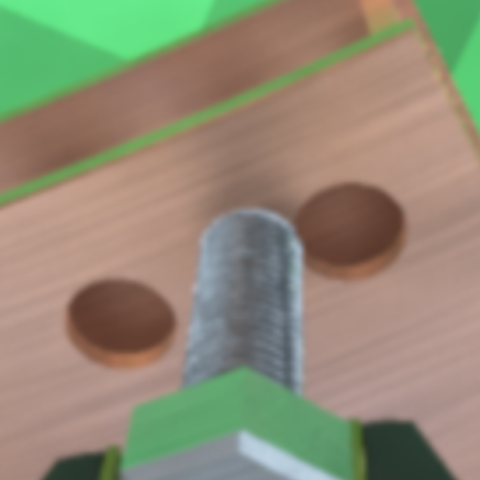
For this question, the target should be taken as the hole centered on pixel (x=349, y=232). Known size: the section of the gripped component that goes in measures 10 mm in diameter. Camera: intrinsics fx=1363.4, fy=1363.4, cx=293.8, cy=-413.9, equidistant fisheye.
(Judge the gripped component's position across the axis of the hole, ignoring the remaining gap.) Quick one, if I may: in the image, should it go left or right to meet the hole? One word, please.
right
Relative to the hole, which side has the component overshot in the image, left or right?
Left
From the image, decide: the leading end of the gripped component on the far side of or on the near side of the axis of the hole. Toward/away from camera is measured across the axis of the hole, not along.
far side
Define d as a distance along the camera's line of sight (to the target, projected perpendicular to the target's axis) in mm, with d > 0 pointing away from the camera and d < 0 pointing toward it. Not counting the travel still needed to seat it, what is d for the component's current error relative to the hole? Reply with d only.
1
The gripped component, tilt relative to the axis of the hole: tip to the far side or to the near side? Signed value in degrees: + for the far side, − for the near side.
+1.7
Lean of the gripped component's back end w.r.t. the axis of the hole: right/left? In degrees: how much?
left, 1.9°
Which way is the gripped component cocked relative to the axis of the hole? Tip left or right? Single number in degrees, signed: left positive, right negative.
-1.9
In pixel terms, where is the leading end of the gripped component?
(251, 250)
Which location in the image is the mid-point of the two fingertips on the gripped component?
(240, 464)
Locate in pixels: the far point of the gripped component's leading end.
(255, 291)
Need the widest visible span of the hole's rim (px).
117 px
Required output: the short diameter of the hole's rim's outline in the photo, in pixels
98 px
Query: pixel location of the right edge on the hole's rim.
(407, 227)
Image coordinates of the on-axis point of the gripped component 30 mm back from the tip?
(240, 423)
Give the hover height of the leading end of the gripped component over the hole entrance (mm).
0 mm
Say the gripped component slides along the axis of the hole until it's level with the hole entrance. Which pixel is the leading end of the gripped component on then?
(251, 248)
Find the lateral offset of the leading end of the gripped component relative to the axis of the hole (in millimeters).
10 mm
